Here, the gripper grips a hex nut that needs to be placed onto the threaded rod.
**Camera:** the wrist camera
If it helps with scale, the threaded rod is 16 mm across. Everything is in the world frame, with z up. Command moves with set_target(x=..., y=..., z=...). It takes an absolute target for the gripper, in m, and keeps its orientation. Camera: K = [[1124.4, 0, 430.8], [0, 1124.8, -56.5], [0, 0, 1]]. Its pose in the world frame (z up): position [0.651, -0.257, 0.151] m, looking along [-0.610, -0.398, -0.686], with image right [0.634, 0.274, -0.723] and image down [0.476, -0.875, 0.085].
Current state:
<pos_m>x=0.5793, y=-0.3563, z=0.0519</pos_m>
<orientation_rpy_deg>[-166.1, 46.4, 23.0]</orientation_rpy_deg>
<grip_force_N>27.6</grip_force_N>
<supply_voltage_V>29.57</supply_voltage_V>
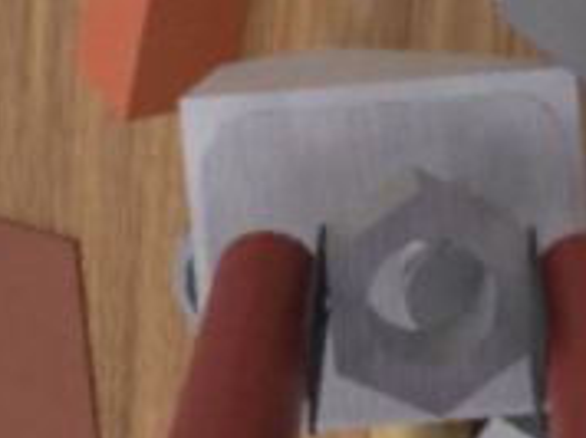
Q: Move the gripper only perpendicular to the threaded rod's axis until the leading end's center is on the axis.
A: set_target(x=0.5852, y=-0.3600, z=0.0485)
